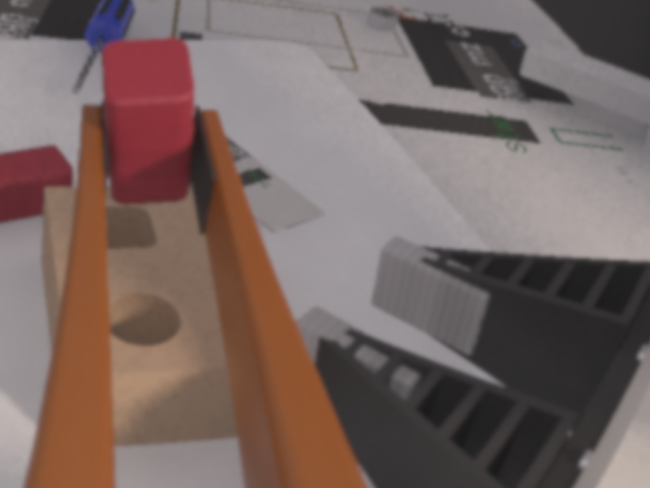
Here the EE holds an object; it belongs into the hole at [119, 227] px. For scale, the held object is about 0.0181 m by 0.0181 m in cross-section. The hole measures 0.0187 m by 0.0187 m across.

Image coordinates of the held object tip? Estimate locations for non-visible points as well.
(148, 173)

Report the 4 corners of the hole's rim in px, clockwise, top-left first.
(80, 207), (147, 206), (159, 247), (88, 249)

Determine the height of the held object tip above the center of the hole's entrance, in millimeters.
29

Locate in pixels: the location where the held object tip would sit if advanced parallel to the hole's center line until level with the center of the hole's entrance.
(134, 269)

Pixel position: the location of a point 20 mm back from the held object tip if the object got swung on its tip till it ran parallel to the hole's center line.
(158, 97)

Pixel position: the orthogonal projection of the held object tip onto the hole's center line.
(130, 134)

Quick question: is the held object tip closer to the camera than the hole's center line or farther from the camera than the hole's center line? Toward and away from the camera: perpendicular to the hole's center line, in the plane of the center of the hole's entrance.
Closer

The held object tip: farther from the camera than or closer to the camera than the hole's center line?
Closer

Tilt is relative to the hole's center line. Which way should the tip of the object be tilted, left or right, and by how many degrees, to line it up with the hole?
Left, 5 degrees

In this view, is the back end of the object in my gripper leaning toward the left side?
Yes

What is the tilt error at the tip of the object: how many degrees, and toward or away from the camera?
21° away from the camera

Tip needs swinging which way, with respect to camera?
Toward the camera.

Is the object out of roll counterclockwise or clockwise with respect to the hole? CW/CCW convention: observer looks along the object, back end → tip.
Clockwise

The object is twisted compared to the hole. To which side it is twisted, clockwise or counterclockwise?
Clockwise

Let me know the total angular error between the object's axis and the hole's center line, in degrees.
21
